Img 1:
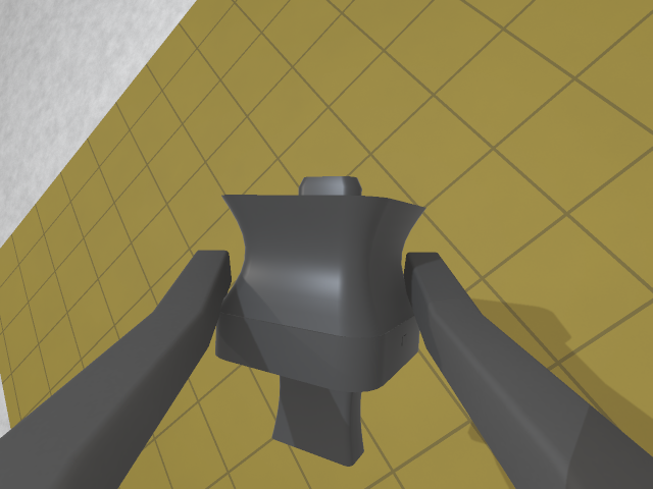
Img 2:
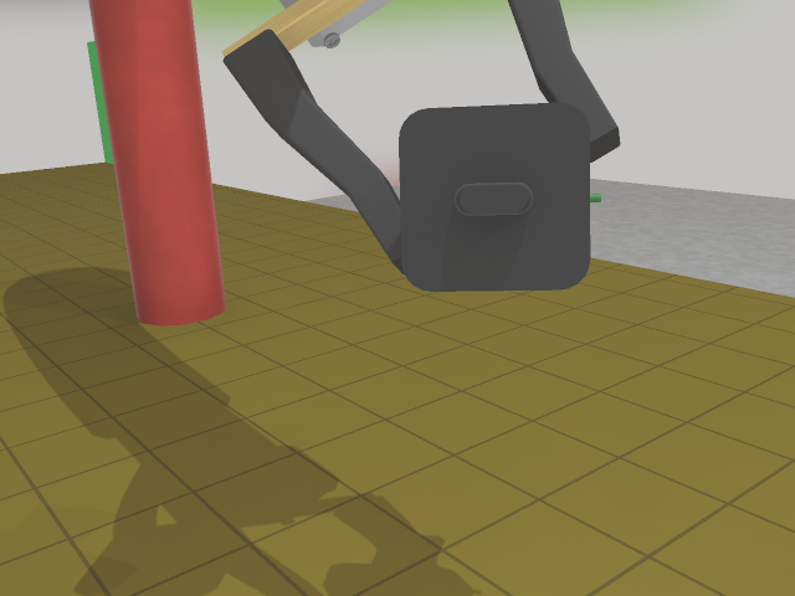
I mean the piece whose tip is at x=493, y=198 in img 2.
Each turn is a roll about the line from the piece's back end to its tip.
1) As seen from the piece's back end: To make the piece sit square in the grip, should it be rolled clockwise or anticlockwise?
Clockwise
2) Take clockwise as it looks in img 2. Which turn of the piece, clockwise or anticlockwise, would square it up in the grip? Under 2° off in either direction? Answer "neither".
Anticlockwise
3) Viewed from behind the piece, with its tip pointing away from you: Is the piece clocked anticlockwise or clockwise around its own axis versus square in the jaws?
Anticlockwise
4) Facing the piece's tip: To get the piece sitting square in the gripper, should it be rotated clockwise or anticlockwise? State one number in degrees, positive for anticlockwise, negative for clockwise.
30
